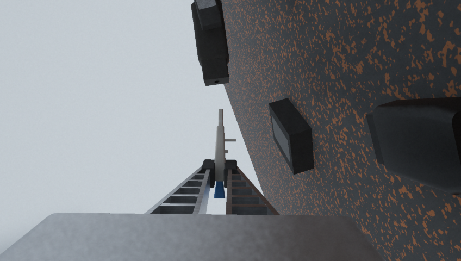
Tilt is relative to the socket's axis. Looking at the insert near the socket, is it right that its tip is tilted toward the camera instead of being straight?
No
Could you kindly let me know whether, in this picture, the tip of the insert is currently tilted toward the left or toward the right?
The tip is tilted toward the right.
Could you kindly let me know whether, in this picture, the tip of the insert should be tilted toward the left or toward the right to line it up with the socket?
The tip should be tilted toward the left.
